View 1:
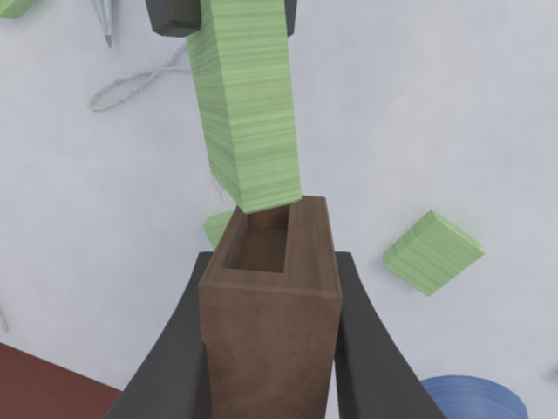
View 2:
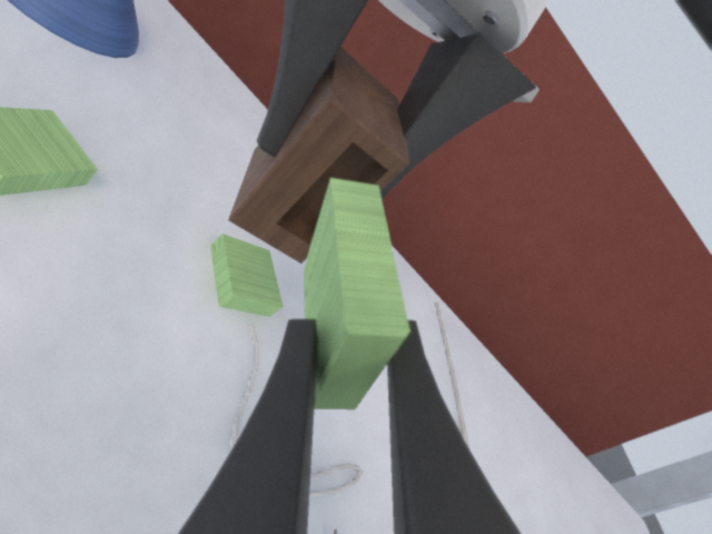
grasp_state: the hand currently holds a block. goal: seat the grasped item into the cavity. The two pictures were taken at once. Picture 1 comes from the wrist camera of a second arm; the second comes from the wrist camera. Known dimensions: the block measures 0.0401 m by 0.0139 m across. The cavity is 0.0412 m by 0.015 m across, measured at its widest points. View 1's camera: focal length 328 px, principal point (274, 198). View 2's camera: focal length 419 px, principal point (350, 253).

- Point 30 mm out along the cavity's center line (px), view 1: (264, 127)
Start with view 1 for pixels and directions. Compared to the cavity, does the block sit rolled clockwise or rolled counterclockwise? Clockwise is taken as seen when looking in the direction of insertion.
Counterclockwise
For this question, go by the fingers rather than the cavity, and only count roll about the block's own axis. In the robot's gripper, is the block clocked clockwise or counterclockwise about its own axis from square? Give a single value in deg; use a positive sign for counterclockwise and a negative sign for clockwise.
-15.4
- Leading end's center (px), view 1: (248, 186)
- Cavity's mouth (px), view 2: (329, 198)
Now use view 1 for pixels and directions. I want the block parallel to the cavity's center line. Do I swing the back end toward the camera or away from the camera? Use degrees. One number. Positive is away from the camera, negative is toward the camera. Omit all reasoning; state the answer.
-2.3
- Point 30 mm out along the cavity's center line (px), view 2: (324, 259)
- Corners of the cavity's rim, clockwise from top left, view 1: (247, 201), (290, 204), (283, 273), (220, 268)
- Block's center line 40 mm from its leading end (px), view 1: (225, 26)
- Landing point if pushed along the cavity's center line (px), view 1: (248, 229)
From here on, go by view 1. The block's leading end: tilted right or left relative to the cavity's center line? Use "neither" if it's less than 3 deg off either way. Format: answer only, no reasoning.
Right
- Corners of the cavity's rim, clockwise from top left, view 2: (352, 141), (388, 170), (309, 244), (275, 223)
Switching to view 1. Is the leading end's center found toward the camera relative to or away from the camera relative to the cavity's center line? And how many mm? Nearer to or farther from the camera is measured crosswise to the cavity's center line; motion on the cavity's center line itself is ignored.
Away, 0.5 mm
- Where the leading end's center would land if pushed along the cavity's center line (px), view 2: (338, 204)
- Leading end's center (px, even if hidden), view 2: (337, 229)
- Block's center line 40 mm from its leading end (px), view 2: (348, 343)
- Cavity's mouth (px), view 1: (262, 230)
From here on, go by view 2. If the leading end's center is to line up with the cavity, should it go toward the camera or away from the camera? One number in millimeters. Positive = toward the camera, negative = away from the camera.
2.3
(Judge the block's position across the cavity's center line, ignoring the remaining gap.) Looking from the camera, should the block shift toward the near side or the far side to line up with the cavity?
Near side
